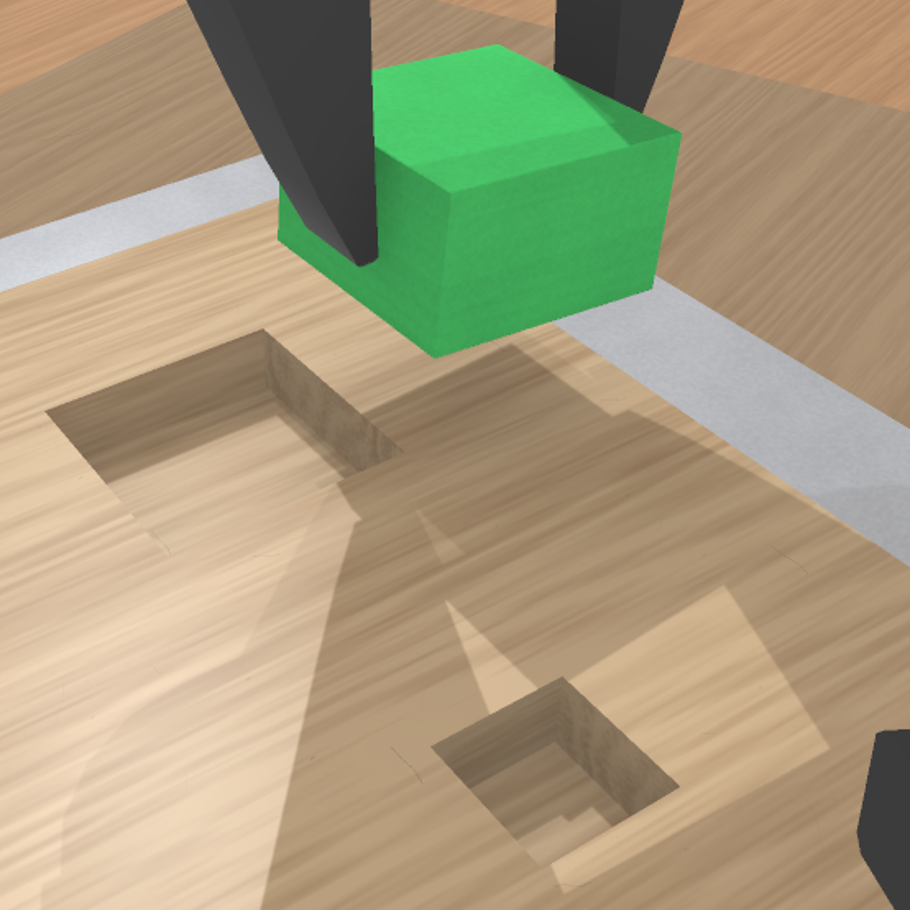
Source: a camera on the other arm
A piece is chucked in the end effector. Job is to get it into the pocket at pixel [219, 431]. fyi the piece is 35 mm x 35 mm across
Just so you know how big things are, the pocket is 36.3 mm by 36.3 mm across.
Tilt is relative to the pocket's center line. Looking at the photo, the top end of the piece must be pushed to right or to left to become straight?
left
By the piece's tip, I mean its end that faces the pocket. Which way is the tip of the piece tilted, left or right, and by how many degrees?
Left, 3.7 degrees
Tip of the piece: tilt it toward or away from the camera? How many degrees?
Away, 3.4°
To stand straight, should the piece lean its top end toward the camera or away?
toward
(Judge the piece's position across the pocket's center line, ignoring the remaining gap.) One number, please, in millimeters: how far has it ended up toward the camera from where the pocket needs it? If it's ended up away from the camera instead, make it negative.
-8.8 mm
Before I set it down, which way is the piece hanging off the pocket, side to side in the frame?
Right
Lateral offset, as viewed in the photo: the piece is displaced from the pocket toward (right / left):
Right
